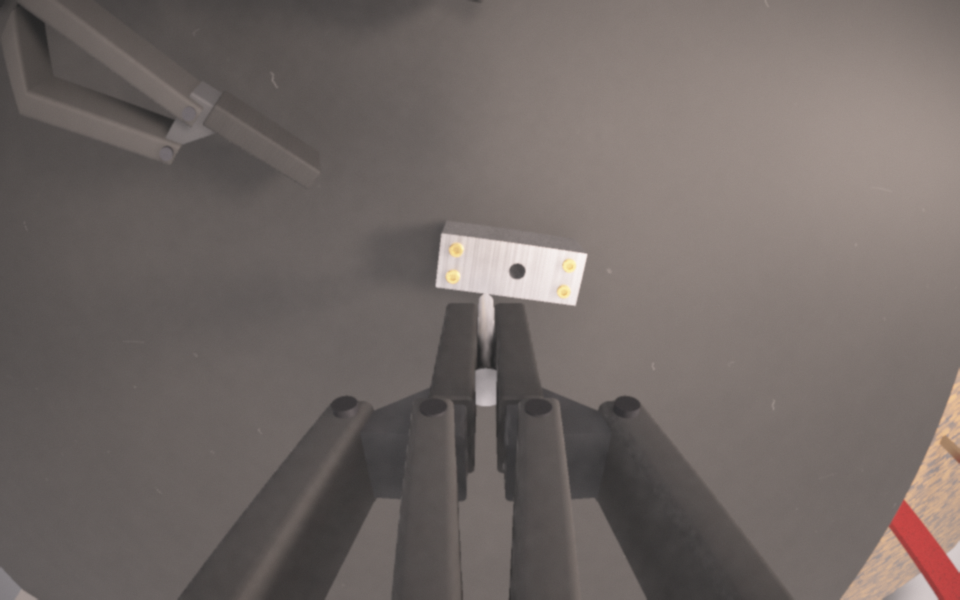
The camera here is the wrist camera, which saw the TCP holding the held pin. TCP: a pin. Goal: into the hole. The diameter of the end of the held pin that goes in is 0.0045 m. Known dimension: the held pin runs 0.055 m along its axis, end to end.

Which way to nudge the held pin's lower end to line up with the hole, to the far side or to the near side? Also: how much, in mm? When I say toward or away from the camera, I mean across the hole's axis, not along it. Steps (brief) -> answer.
Tip at (485, 293), hole at (517, 271)
Gap along the axis ≈ 8.9 mm
Pushed straight in, it lands at (485, 283)
Its miss has a component of 9.2 px to the far side
Scale that way ≈ 2.71 px/mm
Offset = 9.2 / 2.71 = 3.4 mm
Answer: Near side, 3.4 mm
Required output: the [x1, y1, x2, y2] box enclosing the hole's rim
[508, 263, 525, 279]
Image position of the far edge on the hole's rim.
(518, 279)
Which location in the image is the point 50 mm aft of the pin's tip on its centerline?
(485, 374)
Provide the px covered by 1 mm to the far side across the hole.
2.7
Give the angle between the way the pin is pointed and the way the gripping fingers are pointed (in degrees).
0°
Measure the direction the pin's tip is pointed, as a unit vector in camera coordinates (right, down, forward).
[0.00, -0.39, 0.92]
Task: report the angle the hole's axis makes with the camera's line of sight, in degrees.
19°
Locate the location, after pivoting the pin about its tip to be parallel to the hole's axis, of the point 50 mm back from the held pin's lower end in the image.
(486, 375)
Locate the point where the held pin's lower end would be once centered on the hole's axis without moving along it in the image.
(519, 280)
